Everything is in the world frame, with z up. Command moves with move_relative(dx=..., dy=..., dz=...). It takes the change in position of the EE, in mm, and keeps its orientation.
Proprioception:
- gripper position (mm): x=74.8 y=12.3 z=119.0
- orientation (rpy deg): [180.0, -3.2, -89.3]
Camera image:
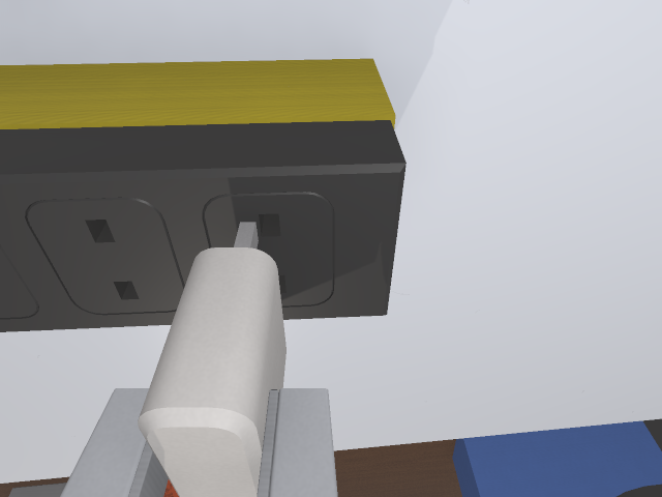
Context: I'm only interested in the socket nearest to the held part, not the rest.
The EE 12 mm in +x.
move_relative(dx=12.0, dy=0.0, dz=0.0)
